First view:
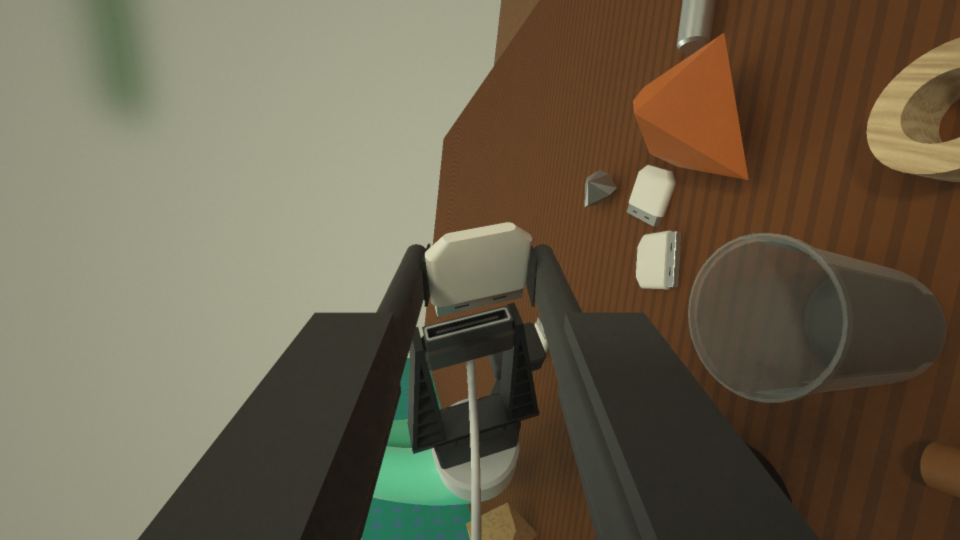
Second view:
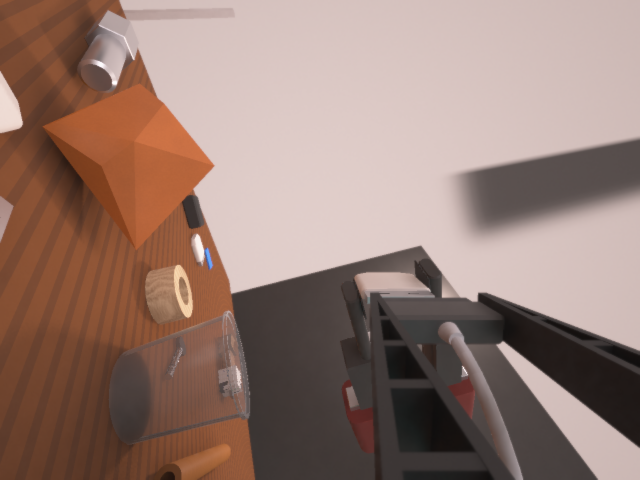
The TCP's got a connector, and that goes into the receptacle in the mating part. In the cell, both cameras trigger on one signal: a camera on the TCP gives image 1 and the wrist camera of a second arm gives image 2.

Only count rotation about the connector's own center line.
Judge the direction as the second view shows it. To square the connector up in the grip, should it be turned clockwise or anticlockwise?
anticlockwise
